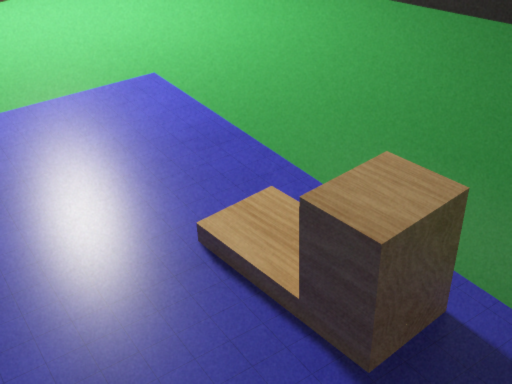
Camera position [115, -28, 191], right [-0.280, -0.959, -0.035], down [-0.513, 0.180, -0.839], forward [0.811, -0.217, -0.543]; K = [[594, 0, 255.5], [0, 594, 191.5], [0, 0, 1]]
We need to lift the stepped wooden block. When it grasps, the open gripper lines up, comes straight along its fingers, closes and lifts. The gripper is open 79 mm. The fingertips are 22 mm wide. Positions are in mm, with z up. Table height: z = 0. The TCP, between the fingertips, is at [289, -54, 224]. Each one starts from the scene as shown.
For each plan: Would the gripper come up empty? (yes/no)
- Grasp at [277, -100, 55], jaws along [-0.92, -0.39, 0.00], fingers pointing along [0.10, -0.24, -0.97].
no
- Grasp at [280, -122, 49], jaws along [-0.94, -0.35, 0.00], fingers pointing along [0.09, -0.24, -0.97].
no
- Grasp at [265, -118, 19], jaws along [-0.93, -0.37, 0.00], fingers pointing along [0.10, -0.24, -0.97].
no
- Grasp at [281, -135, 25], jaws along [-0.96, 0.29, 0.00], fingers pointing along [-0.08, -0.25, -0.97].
no
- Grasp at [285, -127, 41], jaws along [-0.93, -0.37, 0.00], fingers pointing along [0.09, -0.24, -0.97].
no
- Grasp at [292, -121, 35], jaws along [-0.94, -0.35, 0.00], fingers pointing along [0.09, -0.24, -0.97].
no
